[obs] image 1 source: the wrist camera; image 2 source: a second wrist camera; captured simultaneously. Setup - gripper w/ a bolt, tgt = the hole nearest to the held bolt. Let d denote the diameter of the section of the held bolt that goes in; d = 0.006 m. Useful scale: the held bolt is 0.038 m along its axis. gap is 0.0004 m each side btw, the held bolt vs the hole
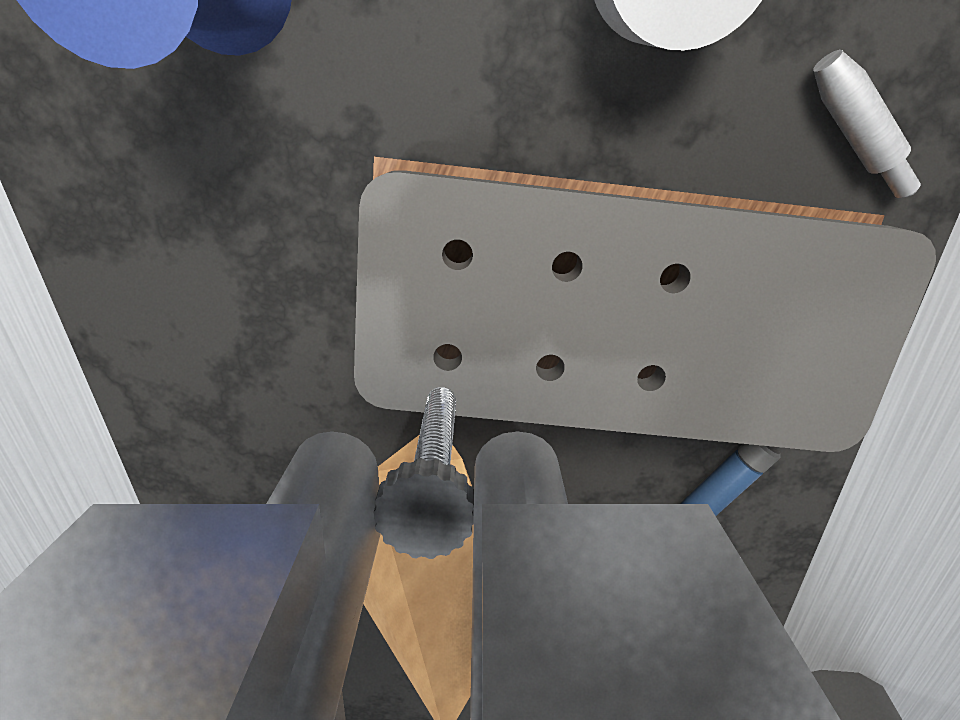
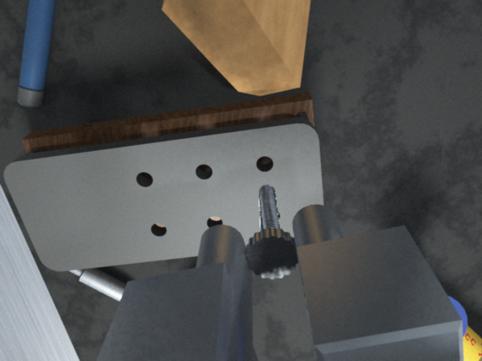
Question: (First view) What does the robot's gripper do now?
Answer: It's lined up and straight, so push it straight in.
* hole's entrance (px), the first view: x=447, y=357
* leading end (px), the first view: x=441, y=399
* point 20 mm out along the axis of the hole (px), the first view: x=442, y=392
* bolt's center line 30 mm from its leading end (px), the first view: x=429, y=484
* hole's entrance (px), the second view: x=264, y=164
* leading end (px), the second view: x=266, y=191
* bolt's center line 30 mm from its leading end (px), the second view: x=271, y=240
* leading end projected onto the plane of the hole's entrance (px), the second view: x=264, y=164
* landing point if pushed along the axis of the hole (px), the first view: x=447, y=357
